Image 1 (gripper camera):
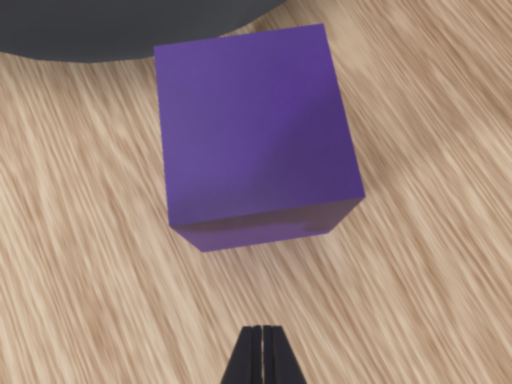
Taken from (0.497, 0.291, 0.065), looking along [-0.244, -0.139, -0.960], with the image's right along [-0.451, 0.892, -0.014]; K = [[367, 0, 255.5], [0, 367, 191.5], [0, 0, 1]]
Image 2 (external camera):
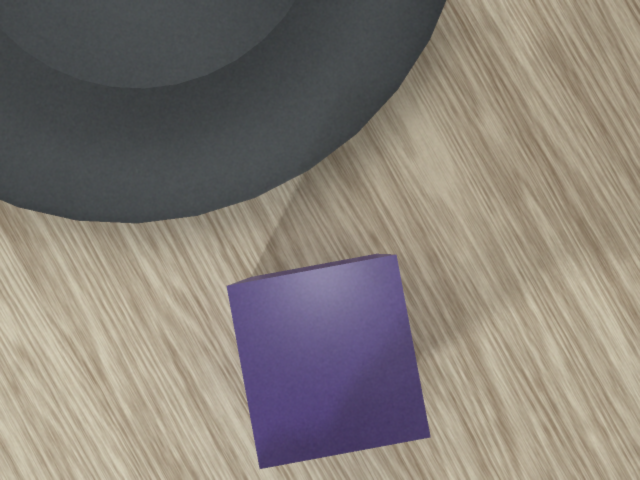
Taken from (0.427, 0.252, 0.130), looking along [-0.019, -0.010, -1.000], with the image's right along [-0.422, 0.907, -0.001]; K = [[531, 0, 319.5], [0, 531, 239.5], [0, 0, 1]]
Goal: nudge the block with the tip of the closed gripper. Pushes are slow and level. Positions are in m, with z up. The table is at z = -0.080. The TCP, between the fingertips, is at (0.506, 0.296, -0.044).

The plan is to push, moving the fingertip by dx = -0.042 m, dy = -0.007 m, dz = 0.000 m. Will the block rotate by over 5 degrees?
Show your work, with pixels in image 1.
The push goes from (262, 337) to (302, 195).
In image 1, it goes mostly up.
The center of mass is at (254, 154). Projected to the push's height, it's at (253, 144).
The push's line passes right of the center of mass.
Pushing up, right of the center of mass, turns it counterclockwise.
Answer: Yes.

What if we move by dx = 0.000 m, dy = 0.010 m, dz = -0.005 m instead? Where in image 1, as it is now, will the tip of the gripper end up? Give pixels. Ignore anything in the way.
(293, 352)

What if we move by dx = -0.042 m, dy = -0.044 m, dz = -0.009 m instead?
(203, 158)

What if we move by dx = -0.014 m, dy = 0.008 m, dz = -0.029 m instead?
(298, 303)
